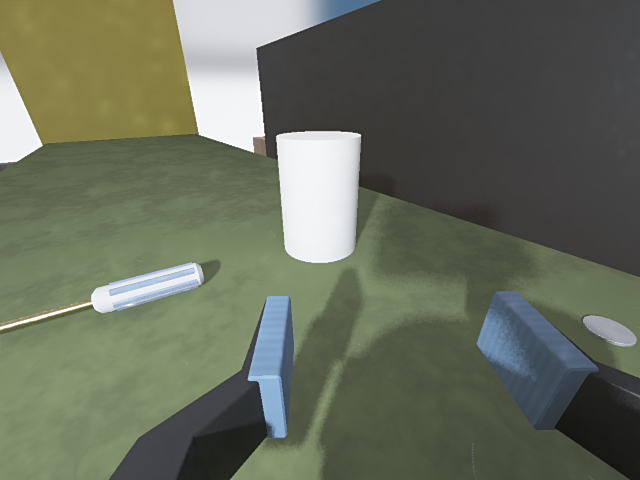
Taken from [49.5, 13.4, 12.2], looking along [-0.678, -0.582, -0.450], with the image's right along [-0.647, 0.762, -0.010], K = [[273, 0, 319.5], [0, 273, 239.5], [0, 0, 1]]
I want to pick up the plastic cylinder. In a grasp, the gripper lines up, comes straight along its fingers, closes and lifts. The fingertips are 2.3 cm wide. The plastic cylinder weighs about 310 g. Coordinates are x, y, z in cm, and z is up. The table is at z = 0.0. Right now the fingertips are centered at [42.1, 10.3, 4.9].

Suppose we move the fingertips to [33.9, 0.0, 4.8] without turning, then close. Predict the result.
It slips out as the fingers close.

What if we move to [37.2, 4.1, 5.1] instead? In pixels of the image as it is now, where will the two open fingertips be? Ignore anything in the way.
[277, 230] and [392, 228]

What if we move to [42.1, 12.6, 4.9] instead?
[343, 356] and [563, 351]

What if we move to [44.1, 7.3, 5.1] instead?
[199, 313] and [385, 309]

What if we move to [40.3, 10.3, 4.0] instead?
[324, 315] and [488, 311]

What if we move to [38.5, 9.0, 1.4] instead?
[326, 323] and [455, 320]

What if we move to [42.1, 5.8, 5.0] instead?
[223, 276] and [376, 273]

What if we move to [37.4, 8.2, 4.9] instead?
[327, 255] and [460, 253]
